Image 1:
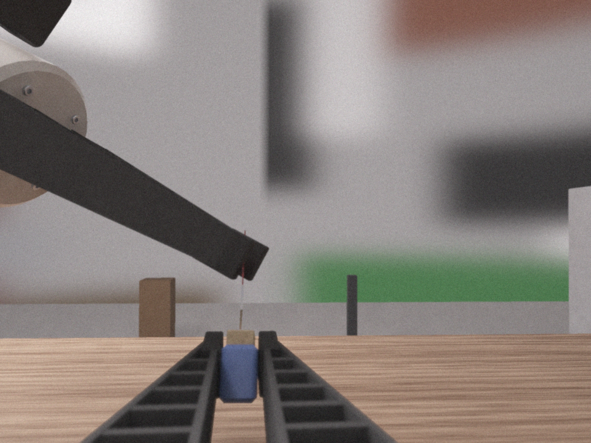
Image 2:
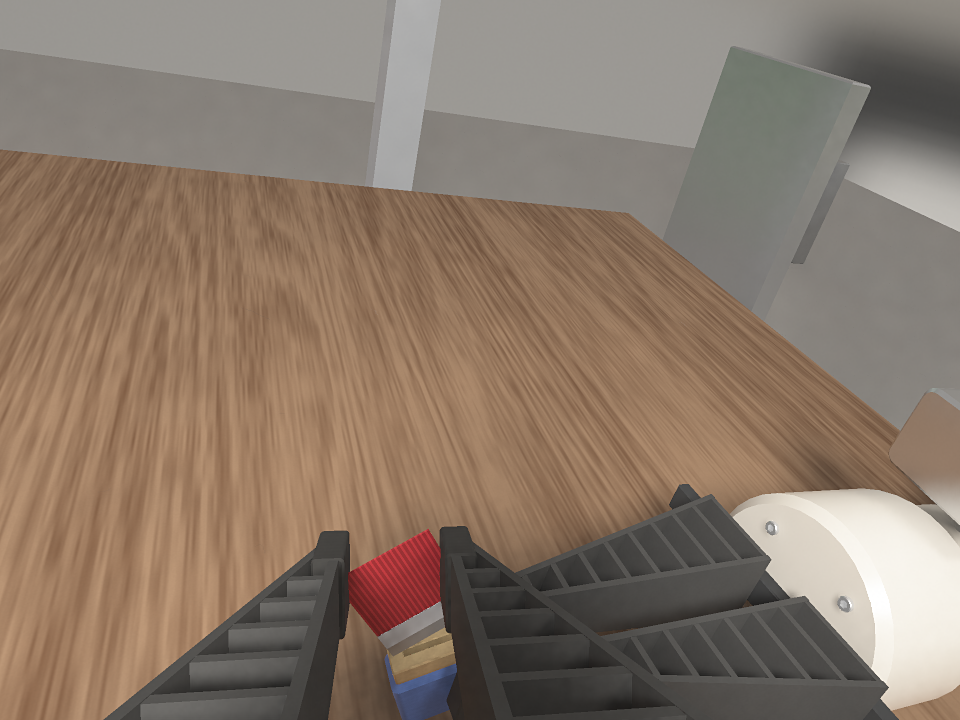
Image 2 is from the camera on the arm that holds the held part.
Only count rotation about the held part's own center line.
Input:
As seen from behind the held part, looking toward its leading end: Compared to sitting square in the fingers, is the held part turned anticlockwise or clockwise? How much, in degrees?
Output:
anticlockwise, 16 degrees
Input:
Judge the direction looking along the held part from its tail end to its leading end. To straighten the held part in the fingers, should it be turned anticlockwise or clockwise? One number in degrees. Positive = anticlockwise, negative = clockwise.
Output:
-16
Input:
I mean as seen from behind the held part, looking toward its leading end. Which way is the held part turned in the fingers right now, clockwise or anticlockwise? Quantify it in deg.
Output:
anticlockwise, 16 degrees
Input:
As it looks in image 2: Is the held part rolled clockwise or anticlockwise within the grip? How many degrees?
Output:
anticlockwise, 16 degrees
